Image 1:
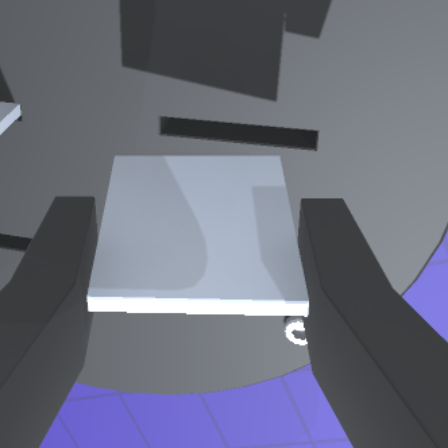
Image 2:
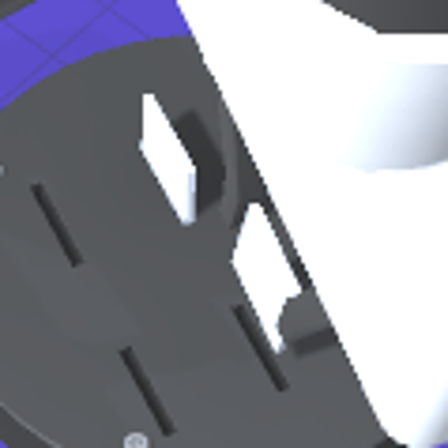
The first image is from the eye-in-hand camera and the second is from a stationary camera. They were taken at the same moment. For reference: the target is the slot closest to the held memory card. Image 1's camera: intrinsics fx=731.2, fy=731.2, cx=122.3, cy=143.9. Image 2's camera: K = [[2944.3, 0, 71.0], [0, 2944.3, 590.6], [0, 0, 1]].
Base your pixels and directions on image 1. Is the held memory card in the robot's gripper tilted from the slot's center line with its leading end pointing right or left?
Left

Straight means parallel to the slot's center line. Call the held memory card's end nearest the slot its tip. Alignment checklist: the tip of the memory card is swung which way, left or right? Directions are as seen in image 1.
left

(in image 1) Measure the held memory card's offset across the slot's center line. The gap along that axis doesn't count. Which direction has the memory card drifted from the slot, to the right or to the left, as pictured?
It has drifted to the left.

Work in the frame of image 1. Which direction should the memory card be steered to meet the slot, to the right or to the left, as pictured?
It should be steered to the right.

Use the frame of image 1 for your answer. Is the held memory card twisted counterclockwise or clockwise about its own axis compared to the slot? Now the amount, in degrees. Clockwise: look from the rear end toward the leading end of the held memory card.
0°

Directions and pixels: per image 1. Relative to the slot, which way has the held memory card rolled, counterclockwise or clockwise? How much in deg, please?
0°
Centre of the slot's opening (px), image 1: x=235, y=132
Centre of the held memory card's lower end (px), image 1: x=196, y=161
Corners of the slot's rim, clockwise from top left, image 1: x=159, y=117, x=317, y=131, x=315, y=149, x=160, y=133
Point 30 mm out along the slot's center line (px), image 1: x=192, y=236
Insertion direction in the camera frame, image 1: [0.31, -0.45, 0.84]
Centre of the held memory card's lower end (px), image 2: x=258, y=305
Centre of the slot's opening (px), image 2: x=260, y=346
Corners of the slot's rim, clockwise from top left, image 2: x=231, y=307, x=243, y=302, x=291, y=387, x=279, y=391
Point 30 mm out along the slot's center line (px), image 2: x=268, y=272
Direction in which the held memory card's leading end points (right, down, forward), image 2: [-0.07, 0.27, 0.96]
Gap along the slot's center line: 11.5 mm
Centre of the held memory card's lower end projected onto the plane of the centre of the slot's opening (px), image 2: x=255, y=333
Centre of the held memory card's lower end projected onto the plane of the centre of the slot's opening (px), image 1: x=212, y=128
